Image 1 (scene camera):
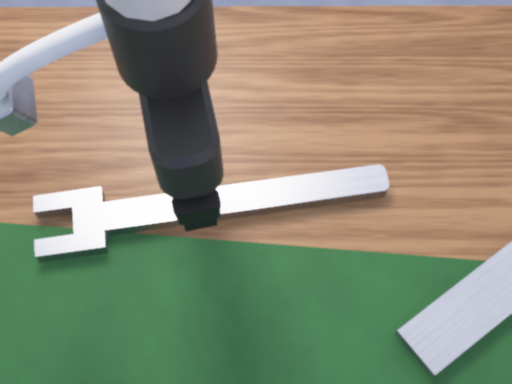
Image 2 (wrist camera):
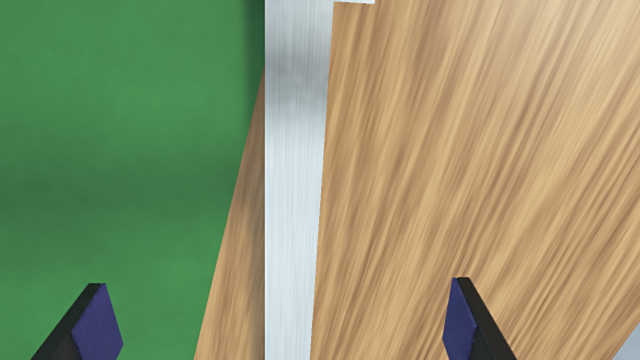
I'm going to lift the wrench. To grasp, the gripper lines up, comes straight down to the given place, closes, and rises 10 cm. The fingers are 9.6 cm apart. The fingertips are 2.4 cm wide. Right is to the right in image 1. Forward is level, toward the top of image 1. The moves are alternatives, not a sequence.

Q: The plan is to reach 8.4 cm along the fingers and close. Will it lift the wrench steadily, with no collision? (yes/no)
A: yes

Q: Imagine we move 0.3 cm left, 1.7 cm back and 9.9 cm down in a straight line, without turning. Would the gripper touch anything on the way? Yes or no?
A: Yes

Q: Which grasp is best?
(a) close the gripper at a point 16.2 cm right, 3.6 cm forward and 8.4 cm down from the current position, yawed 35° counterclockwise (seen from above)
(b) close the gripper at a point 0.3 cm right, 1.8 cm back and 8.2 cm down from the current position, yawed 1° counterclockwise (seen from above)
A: (b)

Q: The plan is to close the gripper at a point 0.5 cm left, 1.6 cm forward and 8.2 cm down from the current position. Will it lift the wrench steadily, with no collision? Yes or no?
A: Yes

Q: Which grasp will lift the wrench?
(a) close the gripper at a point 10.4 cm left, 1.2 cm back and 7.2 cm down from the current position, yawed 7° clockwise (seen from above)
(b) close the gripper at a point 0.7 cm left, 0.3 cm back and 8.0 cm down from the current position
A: (b)

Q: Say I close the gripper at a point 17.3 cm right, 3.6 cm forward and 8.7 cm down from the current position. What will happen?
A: The fingers miss it, and close on air.

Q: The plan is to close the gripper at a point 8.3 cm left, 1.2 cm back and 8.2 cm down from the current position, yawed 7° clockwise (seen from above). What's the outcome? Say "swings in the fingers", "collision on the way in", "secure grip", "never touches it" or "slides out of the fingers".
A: swings in the fingers

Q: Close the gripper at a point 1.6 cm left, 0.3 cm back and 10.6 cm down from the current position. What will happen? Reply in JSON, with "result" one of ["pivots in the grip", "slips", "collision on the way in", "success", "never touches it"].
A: {"result": "collision on the way in"}

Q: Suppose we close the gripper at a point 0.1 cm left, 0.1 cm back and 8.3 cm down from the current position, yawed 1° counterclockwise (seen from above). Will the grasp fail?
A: No.

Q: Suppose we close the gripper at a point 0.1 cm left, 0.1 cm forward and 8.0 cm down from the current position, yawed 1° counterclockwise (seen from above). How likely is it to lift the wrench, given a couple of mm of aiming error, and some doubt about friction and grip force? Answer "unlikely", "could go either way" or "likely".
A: likely
